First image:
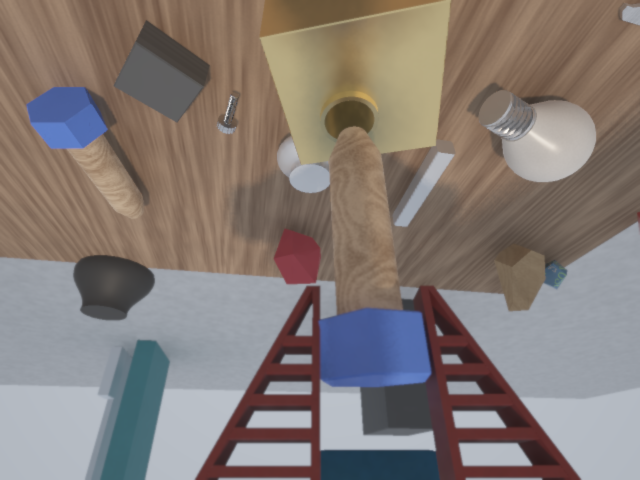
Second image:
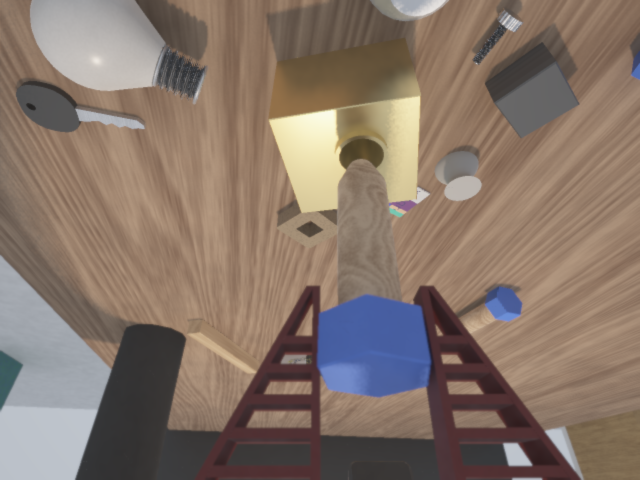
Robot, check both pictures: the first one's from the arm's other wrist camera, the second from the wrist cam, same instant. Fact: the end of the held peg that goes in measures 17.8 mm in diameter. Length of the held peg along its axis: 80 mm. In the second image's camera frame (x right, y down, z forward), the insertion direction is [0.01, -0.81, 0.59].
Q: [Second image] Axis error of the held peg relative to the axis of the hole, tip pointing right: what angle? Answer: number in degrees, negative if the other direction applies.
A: 0
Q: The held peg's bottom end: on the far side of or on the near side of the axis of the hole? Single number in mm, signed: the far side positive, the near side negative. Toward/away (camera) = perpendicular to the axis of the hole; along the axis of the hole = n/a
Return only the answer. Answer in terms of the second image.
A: 0
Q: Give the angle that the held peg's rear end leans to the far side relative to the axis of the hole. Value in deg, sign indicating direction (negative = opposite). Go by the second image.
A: -5
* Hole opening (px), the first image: x=349, y=122
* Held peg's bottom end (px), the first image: x=352, y=137
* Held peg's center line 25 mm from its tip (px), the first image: x=358, y=196
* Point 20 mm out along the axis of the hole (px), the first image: x=352, y=162
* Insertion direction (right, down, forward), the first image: [-0.01, -0.84, 0.54]
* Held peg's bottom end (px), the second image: x=360, y=169
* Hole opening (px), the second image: x=361, y=157
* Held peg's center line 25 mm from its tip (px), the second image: x=363, y=215
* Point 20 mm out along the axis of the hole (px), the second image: x=364, y=193
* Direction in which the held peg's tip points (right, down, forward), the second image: [0.03, -0.75, 0.66]
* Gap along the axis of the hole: 8 mm
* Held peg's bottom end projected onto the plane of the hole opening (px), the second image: x=359, y=156
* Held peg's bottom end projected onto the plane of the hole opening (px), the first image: x=351, y=122
